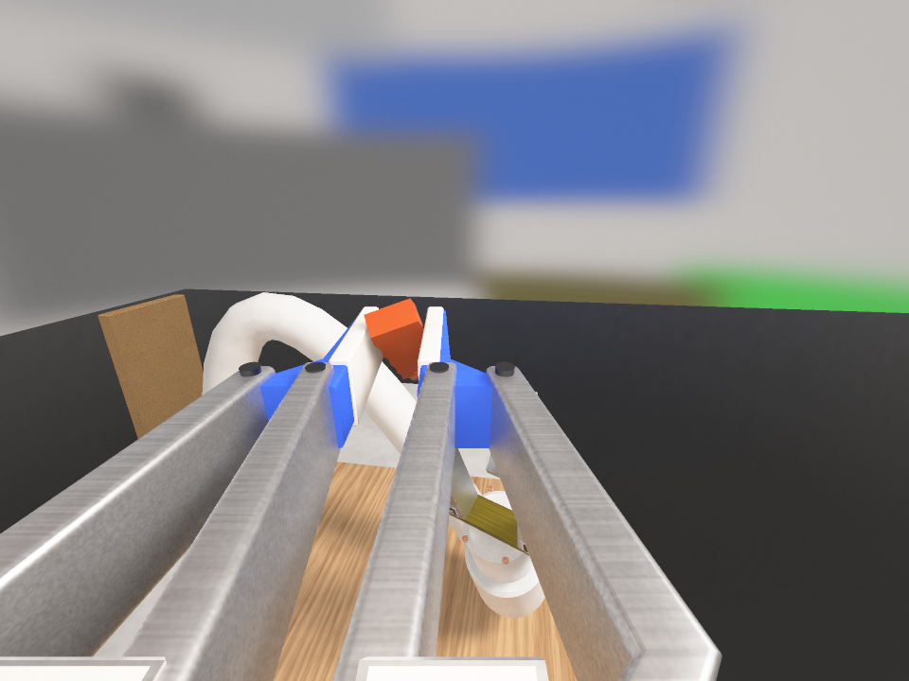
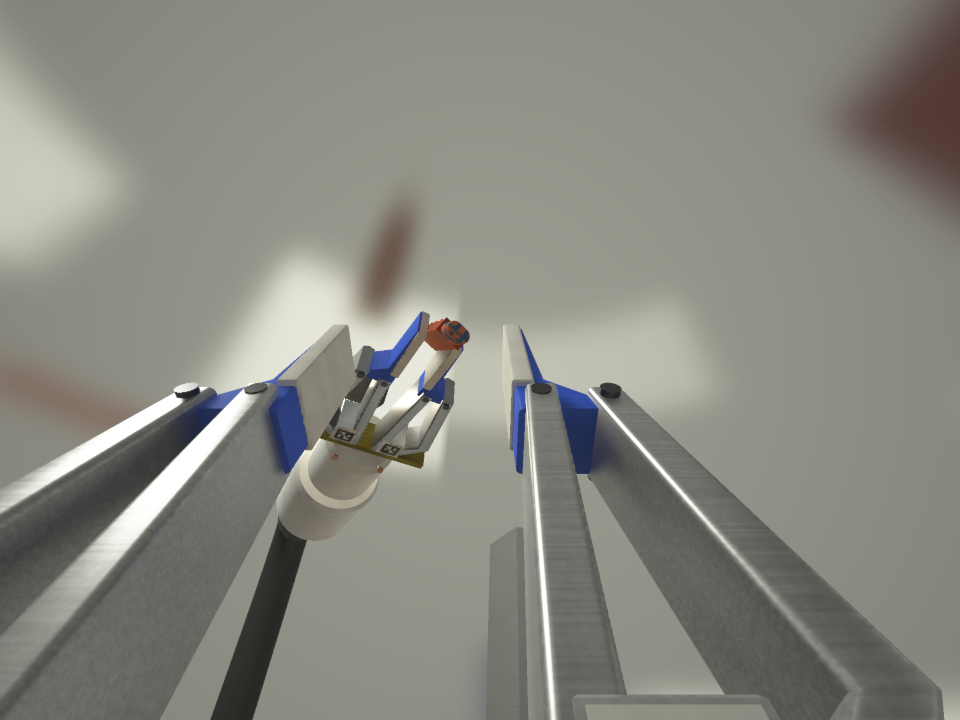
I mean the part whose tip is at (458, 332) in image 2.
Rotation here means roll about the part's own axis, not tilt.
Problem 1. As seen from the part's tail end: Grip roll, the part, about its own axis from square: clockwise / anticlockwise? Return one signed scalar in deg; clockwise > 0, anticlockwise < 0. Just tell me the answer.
-20
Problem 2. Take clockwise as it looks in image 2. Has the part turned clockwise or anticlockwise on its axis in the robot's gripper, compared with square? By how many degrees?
20° clockwise
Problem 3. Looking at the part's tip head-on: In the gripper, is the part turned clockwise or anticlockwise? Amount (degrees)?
20° clockwise
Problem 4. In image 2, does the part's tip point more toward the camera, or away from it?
toward
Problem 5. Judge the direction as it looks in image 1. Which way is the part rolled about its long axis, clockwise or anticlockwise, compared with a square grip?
anticlockwise
